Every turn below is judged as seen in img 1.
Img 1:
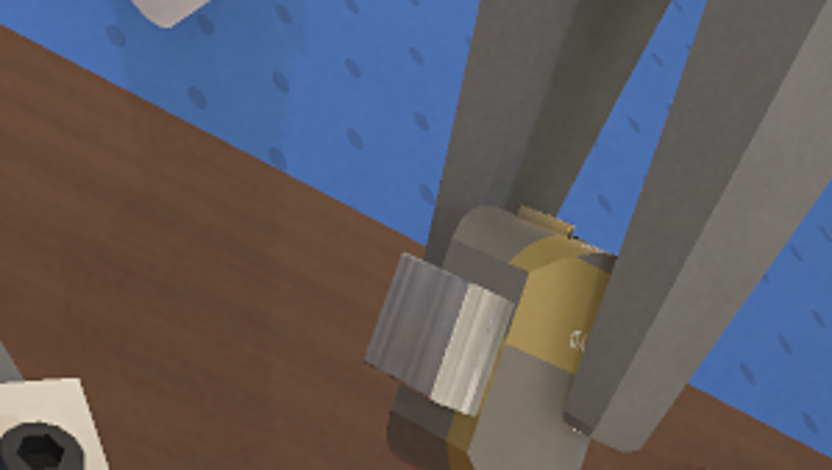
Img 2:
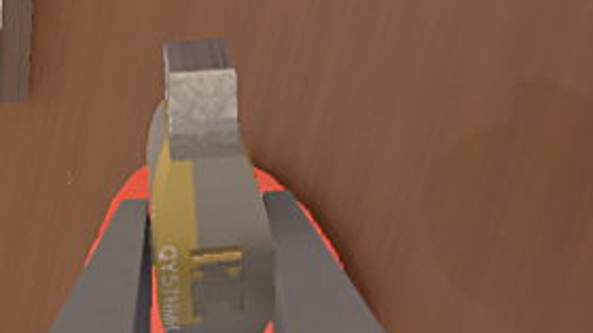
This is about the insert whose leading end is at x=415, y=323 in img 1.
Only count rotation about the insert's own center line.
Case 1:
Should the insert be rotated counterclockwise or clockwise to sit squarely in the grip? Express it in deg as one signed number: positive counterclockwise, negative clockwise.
-4
